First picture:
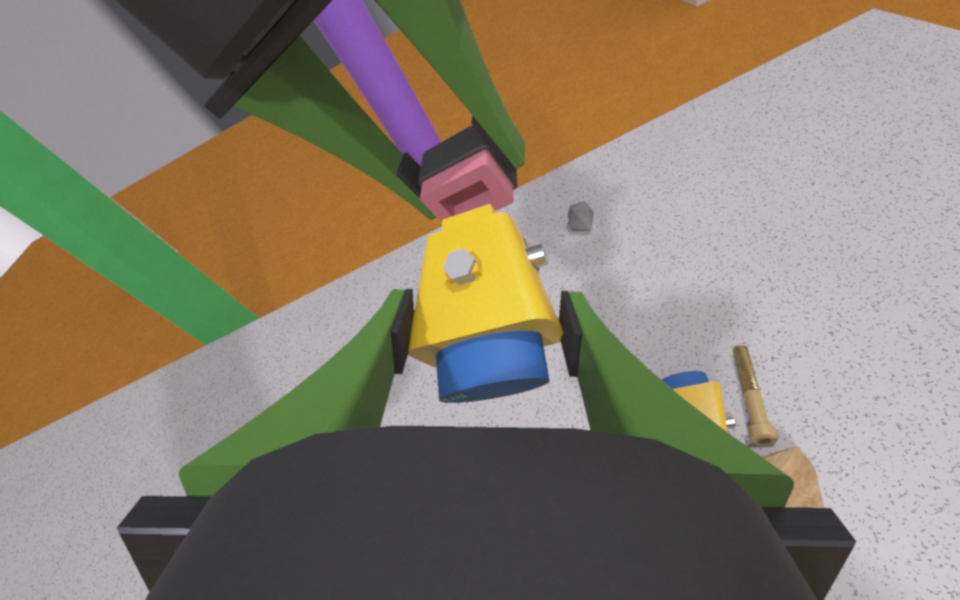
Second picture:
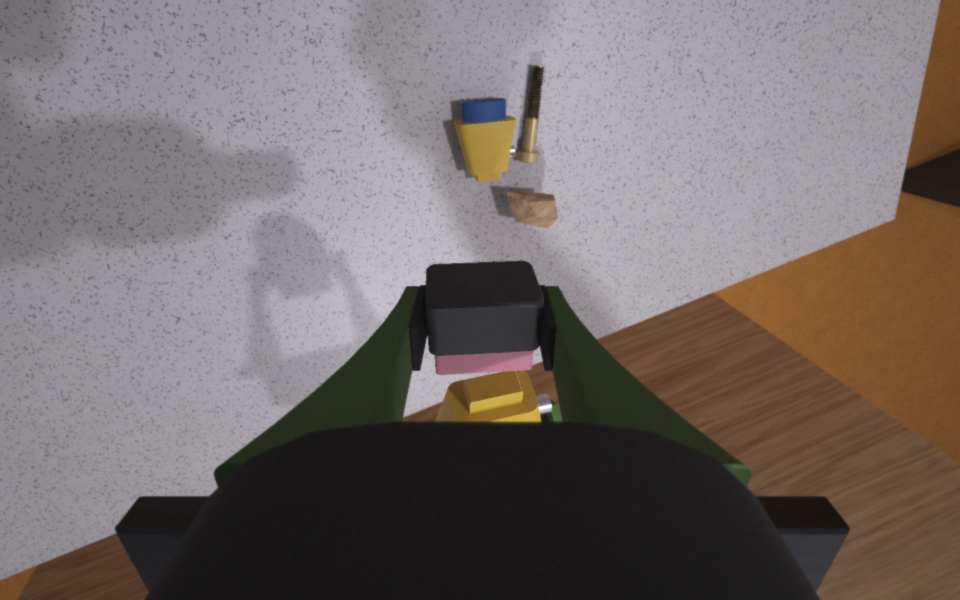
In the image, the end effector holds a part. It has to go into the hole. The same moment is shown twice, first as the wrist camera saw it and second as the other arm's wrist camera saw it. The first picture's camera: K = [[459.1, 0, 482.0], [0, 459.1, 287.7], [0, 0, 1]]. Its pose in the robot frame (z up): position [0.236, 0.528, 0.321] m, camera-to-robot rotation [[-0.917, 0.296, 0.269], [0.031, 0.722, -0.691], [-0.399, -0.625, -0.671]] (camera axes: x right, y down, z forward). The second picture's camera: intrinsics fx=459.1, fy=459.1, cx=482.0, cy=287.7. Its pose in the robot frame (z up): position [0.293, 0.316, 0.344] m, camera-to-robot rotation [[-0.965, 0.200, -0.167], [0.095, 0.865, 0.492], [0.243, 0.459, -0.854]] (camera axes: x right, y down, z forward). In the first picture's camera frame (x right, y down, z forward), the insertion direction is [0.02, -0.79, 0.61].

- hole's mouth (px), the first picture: [467, 200]
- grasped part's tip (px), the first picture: [471, 218]
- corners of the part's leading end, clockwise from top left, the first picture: [443, 219], [489, 203], [499, 217], [454, 231]
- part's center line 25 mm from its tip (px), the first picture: [480, 288]
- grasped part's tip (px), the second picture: [493, 385]
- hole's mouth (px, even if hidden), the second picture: [481, 350]
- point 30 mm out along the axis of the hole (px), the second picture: [480, 420]
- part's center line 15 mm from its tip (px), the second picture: [491, 409]
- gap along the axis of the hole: 12.6 mm
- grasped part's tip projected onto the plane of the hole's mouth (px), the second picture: [494, 354]
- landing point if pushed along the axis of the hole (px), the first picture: [472, 192]
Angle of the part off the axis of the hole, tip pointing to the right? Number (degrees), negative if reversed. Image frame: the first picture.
-8
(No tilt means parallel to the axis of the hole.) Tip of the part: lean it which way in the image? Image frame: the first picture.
Right
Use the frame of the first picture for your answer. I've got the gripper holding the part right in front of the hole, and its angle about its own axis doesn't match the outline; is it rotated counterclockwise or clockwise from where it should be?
It's rotated 10° clockwise from where it should be.
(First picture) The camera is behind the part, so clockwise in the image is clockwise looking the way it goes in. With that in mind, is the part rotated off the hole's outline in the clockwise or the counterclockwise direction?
It's rotated off in the clockwise direction.
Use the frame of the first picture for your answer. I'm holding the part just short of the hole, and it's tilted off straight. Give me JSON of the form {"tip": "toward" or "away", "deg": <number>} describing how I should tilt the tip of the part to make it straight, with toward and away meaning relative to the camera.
{"tip": "away", "deg": 12}
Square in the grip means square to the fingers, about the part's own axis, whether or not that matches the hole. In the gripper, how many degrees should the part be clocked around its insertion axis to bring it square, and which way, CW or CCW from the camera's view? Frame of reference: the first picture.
22° CW
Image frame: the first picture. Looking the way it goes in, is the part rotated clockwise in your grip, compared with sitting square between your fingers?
No
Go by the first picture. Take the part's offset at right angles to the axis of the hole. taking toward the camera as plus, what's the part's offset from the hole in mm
+3.7 mm
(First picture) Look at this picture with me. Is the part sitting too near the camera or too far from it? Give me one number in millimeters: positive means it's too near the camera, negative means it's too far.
+3.7 mm
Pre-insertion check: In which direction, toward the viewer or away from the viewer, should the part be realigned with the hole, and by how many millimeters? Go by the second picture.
Away from the viewer, 1.5 mm
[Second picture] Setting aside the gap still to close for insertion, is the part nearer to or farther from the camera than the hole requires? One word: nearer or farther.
nearer
